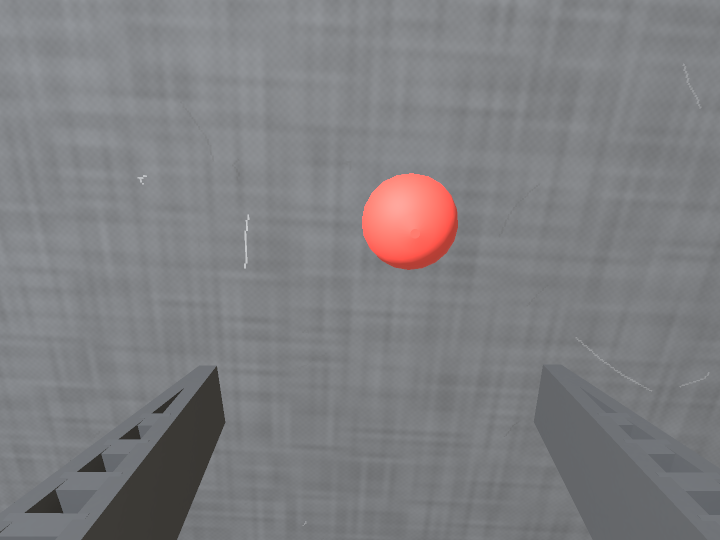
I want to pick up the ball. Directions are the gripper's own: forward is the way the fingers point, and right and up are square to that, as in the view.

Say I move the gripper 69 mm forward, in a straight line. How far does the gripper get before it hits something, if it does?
About 58 mm

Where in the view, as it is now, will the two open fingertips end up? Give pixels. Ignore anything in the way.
(277, 291) and (470, 290)
